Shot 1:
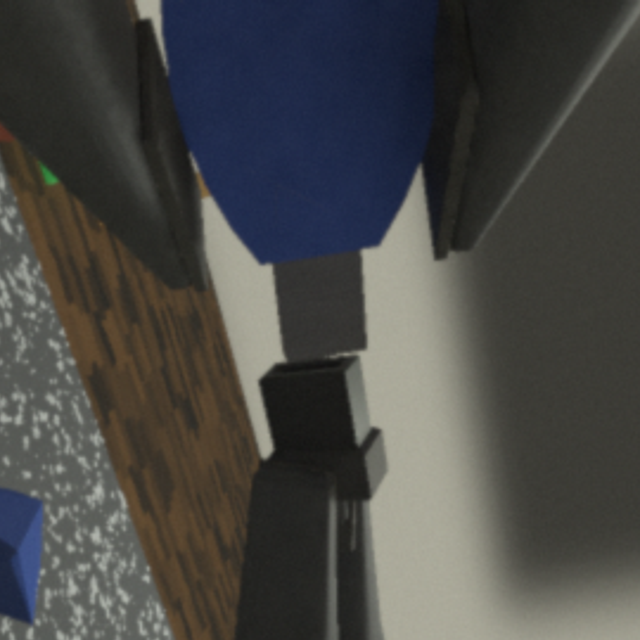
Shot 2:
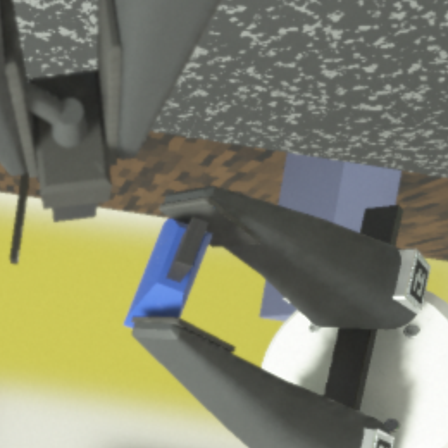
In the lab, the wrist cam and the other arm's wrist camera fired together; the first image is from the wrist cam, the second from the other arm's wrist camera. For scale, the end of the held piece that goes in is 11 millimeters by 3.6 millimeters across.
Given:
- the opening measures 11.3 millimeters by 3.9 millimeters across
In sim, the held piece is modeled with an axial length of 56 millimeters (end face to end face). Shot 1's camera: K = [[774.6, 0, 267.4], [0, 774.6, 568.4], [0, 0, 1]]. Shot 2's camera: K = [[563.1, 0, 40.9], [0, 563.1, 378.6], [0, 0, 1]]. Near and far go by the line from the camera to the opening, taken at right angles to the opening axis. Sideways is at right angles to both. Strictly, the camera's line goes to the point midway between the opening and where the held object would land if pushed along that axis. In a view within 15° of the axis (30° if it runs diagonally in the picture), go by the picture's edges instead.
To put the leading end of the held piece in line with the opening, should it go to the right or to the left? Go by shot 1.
left
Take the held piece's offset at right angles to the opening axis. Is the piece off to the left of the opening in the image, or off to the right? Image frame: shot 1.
It's off to the right.
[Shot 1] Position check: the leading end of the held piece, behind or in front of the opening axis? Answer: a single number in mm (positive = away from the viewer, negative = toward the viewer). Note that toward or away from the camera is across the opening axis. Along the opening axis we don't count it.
-28.3
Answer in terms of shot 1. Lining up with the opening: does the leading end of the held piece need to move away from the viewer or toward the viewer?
away
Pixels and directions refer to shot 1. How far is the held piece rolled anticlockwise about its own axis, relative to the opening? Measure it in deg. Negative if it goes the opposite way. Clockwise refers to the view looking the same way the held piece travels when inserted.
27.7
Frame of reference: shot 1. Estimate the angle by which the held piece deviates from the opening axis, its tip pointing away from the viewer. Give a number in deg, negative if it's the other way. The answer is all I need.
1.3
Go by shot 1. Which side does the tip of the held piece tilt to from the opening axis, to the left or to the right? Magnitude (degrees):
5.0° left
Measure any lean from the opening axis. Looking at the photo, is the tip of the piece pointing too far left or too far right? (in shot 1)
It's pointing too far left.
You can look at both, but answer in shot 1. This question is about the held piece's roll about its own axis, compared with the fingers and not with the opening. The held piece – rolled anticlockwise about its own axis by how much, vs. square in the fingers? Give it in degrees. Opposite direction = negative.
7.5
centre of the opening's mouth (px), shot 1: [308, 366]
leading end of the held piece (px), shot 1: [324, 352]
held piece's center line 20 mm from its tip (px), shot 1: [309, 189]
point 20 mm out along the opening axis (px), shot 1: [284, 244]
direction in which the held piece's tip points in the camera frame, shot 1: [0.13, 0.84, 0.52]
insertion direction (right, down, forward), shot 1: [0.21, 0.84, 0.49]
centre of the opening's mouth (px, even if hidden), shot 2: [70, 181]
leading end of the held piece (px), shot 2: [192, 241]
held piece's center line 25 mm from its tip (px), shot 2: [172, 273]
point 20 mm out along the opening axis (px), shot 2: [70, 210]
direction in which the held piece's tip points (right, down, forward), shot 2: [-0.05, -0.09, -0.99]
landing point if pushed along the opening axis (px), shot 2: [202, 230]
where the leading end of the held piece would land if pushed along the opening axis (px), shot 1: [336, 418]
